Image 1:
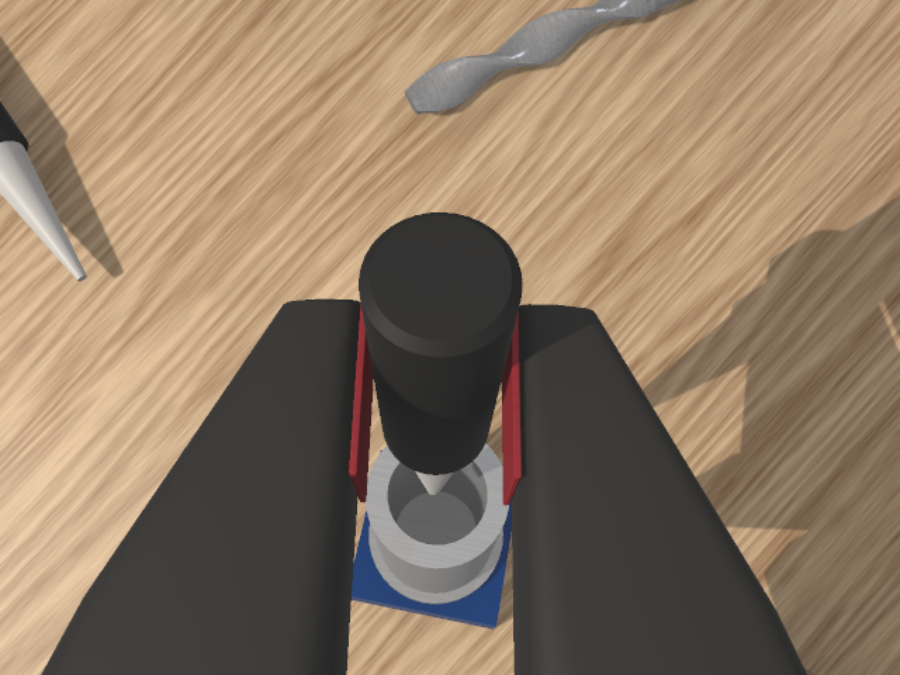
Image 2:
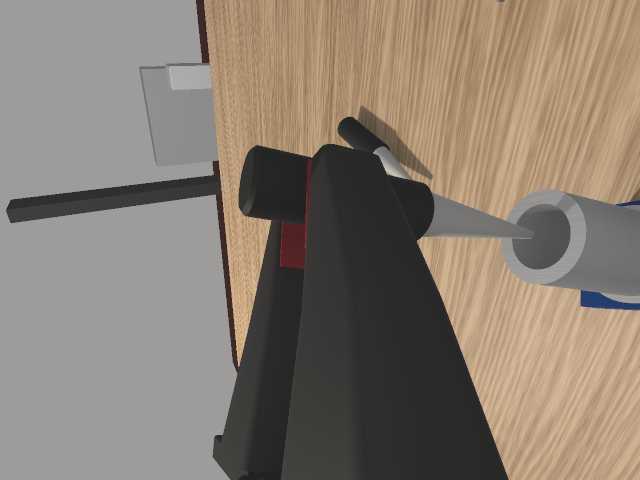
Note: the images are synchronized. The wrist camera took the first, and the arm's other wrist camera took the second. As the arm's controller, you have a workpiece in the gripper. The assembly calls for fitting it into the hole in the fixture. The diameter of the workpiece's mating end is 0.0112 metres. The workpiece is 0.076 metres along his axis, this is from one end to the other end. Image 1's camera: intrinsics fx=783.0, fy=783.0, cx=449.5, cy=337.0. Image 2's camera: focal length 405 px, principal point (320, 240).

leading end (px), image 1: (433, 488)
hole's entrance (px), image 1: (437, 494)
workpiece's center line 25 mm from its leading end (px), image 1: (435, 447)
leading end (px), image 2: (530, 234)
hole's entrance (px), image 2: (539, 236)
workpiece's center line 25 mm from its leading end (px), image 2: (455, 220)
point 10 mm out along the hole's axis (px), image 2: (510, 231)
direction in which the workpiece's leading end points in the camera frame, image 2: [0.92, 0.14, 0.37]
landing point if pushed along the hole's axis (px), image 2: (536, 235)
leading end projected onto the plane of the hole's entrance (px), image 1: (433, 491)
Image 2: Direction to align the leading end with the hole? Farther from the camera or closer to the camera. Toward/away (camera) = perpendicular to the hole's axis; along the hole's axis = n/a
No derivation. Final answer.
closer
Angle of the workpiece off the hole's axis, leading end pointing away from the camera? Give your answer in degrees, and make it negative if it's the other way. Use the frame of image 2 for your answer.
0.2
